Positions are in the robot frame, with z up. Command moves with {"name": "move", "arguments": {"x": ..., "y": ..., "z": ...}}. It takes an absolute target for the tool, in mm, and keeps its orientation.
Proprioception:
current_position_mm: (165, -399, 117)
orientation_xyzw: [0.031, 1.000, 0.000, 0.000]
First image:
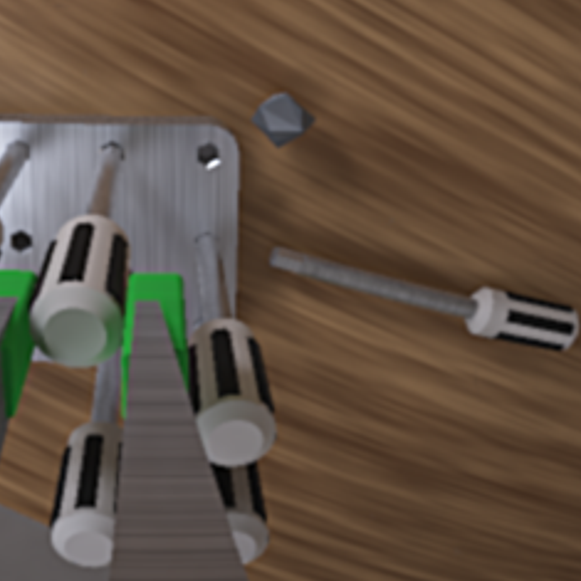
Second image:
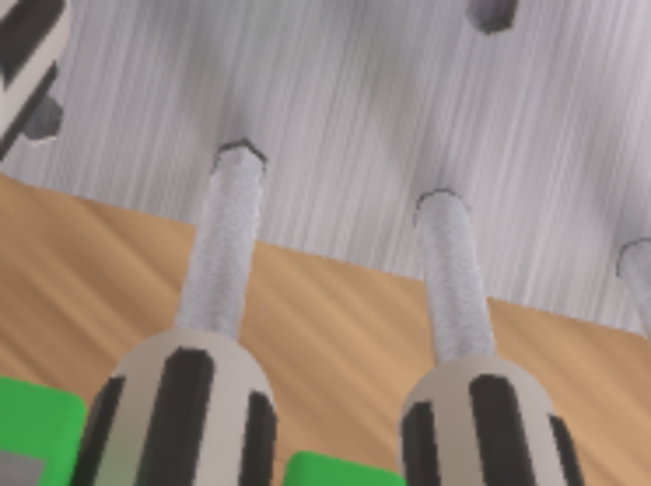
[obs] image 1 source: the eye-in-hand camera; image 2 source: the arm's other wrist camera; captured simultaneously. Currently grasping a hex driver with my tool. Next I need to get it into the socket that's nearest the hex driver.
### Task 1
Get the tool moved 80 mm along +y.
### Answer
{"name": "move", "arguments": {"x": 165, "y": -319, "z": 117}}
